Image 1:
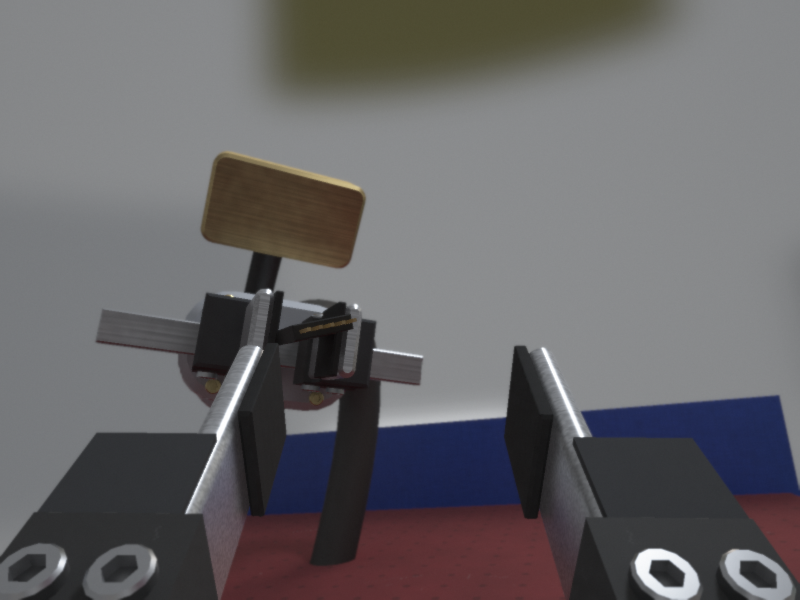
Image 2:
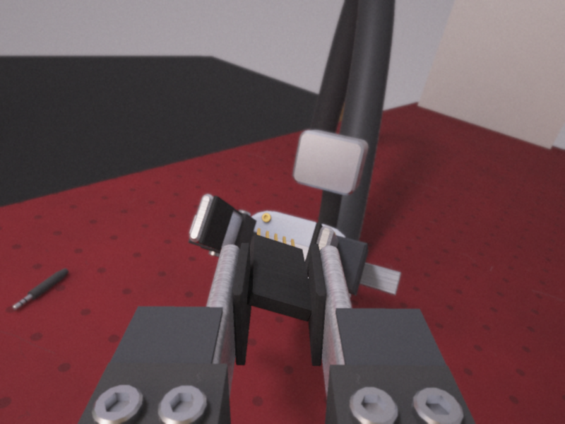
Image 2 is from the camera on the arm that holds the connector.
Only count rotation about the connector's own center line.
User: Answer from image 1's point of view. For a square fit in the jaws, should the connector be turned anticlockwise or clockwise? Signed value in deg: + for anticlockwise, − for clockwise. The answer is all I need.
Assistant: -20.4
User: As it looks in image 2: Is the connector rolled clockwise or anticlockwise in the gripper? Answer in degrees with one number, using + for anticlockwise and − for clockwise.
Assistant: -20.4
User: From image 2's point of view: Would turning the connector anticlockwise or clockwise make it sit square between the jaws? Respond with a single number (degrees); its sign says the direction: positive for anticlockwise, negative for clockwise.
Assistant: 20.4
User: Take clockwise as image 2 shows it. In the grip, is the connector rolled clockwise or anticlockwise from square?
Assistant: clockwise
